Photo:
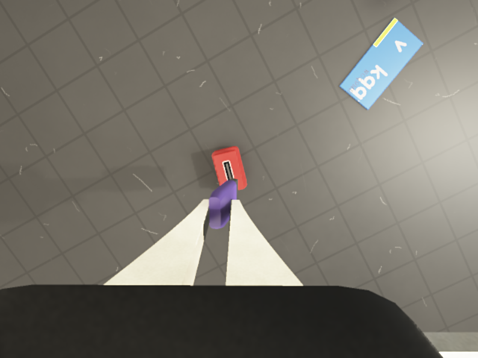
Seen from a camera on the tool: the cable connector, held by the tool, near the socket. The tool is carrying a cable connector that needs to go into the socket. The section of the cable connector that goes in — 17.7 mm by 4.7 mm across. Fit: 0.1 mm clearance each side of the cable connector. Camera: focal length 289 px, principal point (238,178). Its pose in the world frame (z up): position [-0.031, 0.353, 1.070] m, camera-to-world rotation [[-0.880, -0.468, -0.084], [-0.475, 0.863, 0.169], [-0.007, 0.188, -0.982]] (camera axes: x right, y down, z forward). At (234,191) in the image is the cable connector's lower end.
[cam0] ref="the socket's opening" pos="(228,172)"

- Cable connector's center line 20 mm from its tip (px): (226,200)
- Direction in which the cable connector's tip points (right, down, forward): [0.24, -0.23, 0.95]
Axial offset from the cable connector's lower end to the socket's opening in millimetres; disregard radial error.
Hard to tell when looking along the axis: roughly 33 to 57 mm. A look from the side would help.
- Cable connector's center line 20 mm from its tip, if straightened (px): (234,199)
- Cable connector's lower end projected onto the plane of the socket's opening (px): (235,178)
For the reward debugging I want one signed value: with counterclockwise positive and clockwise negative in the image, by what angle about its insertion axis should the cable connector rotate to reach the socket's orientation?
14°
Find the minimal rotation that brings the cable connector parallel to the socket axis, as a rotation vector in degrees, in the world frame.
[9, -10, 0]
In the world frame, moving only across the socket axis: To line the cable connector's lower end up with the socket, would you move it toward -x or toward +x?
+x
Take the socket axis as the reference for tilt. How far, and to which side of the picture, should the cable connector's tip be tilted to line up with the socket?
13° to the left
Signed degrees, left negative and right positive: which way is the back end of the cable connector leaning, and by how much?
-13°
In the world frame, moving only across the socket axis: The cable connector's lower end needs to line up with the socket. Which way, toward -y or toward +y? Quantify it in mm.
1.7 mm -y
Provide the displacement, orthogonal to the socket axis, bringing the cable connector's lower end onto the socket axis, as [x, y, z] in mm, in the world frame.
[7.3, -1.7, 0.0]
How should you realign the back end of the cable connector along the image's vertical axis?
Tilt it up
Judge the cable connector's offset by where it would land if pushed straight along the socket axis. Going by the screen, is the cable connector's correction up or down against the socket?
The correction is up on the screen.
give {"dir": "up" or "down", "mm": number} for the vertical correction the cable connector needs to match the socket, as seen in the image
{"dir": "up", "mm": 5.0}
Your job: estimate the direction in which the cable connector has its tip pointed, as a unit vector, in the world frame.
[-0.18, -0.15, -0.97]
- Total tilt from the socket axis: 13°
